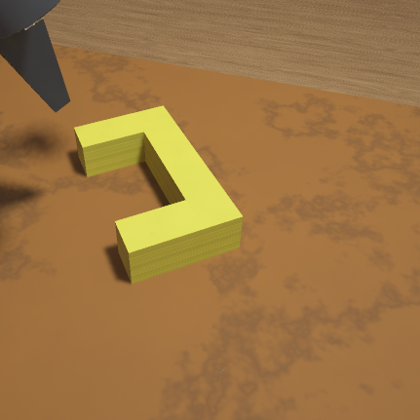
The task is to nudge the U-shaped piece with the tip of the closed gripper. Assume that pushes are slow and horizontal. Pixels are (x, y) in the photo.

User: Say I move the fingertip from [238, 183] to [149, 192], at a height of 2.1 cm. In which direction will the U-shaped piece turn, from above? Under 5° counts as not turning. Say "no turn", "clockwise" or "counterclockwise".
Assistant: clockwise
